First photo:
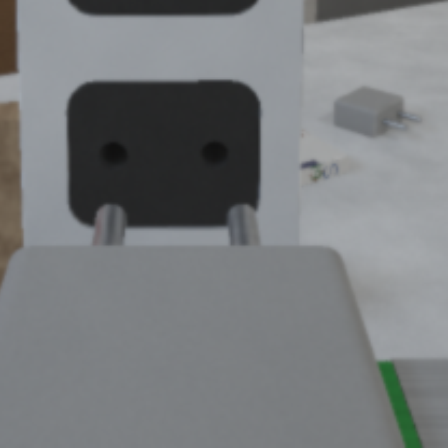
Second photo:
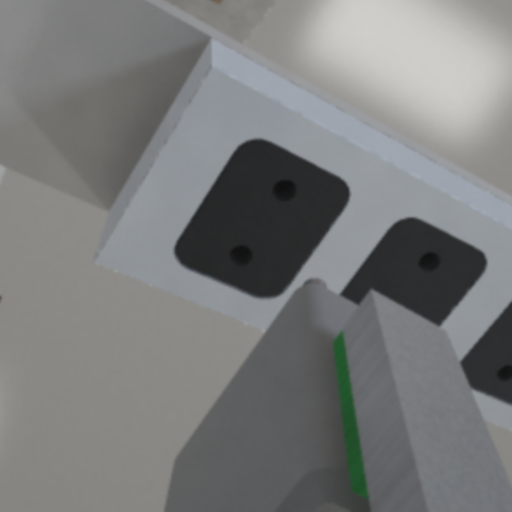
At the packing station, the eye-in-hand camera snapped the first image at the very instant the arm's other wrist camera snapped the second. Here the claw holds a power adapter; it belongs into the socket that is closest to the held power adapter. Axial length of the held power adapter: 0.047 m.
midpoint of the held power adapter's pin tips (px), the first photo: (176, 215)
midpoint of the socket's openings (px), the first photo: (164, 155)
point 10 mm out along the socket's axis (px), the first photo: (163, 181)
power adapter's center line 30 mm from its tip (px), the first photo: (176, 407)
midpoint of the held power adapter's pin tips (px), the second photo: (285, 326)
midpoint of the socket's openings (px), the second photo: (262, 223)
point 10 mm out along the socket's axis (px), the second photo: (266, 251)
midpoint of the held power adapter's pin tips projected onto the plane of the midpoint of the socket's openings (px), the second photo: (270, 236)
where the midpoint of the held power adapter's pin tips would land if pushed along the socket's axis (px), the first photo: (174, 137)

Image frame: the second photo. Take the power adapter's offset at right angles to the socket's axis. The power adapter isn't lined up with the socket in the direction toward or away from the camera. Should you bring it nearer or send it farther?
Nearer

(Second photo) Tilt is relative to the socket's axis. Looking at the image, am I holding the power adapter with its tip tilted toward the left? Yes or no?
No

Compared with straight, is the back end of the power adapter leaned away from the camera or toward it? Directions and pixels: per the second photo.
Toward the camera

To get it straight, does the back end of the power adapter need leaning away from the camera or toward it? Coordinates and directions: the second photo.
Away from the camera
